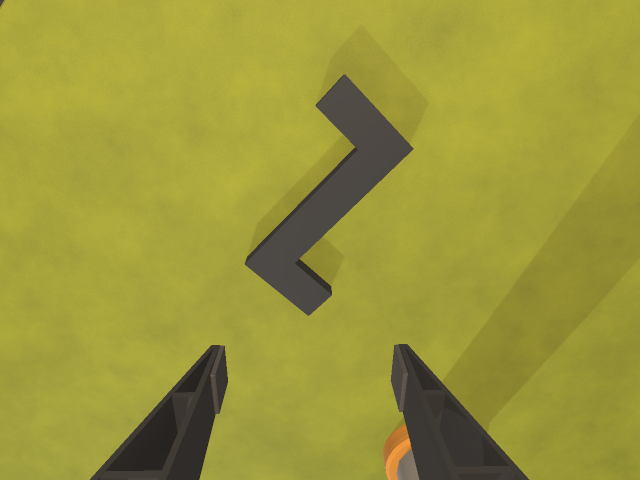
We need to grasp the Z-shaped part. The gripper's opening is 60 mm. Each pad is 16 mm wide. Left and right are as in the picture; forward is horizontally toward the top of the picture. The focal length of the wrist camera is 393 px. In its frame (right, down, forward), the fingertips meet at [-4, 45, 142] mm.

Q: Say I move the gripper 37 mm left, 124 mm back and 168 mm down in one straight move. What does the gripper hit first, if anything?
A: Nothing
